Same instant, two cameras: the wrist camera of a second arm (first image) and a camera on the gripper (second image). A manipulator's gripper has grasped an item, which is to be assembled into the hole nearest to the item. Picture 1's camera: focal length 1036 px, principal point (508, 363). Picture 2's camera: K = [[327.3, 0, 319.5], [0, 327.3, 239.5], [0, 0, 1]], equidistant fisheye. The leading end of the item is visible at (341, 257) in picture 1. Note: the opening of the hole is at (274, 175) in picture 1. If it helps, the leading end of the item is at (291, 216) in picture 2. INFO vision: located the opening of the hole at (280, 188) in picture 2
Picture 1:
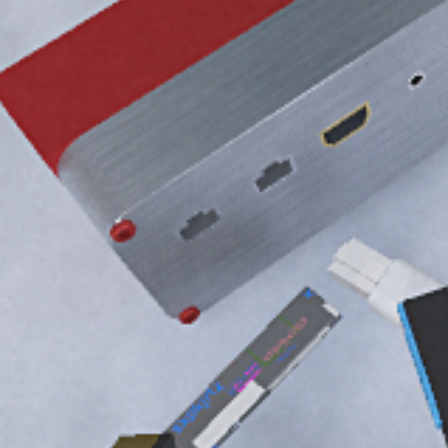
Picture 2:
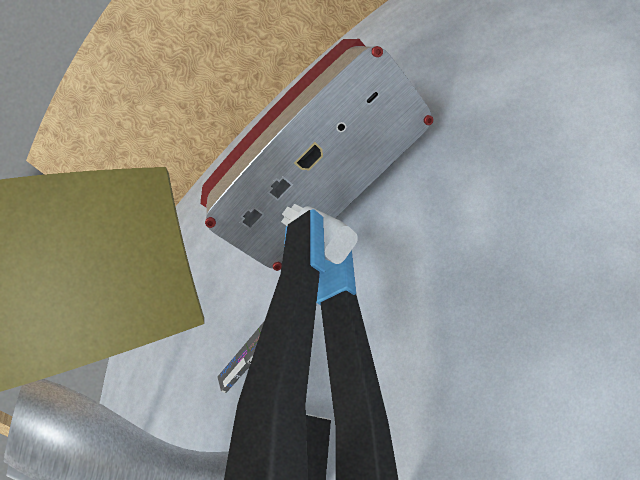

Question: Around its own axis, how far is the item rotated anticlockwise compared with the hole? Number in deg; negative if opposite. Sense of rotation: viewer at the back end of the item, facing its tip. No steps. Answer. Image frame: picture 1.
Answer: -0.4

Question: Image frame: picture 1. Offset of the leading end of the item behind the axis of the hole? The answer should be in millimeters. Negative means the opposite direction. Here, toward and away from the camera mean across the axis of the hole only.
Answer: +0.9

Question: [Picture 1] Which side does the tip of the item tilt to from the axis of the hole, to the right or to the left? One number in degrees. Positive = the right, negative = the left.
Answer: -18.2

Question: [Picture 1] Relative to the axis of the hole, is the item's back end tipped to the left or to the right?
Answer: Right
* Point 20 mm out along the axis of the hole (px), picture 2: (286, 203)
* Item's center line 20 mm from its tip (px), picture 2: (309, 226)
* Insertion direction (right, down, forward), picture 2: [-0.26, -0.54, 0.80]
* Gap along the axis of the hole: 33.9 mm
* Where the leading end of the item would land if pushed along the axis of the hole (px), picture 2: (281, 189)
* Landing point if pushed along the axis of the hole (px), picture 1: (274, 177)
